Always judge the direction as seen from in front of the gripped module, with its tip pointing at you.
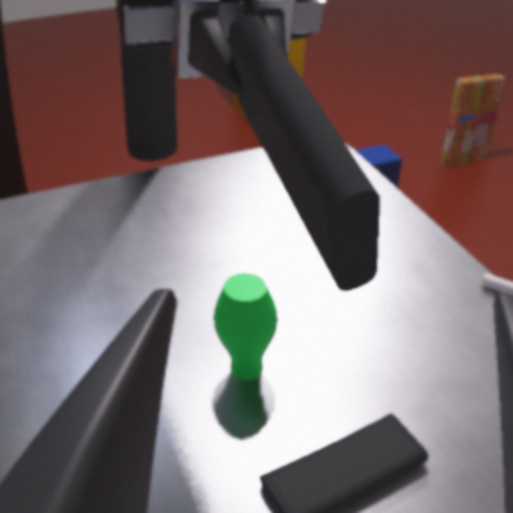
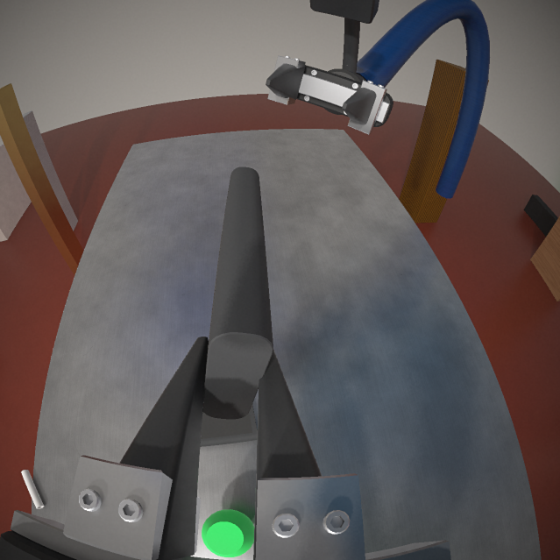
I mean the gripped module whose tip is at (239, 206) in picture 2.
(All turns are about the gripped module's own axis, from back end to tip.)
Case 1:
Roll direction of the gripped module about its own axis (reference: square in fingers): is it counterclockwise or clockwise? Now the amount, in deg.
counterclockwise, 11.8°
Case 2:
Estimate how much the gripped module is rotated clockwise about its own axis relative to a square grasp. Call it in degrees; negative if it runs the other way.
-11.8
